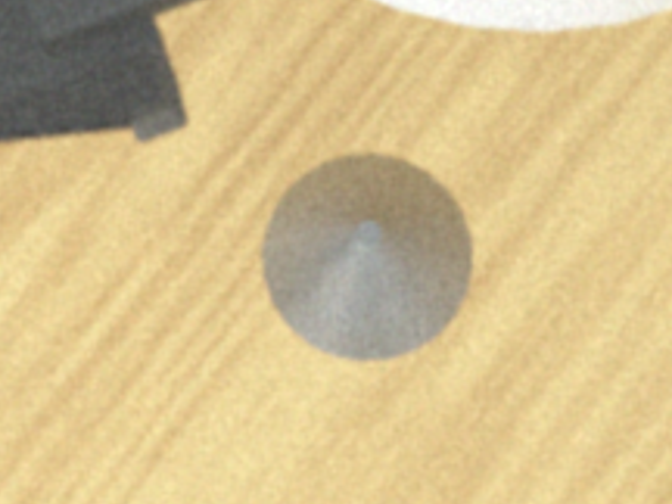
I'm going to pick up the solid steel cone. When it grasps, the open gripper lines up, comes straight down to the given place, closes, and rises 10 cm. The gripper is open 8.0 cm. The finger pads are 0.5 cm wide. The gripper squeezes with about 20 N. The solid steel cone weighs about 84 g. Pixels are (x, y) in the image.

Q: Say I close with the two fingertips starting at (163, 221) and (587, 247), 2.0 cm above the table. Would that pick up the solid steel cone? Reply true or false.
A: false
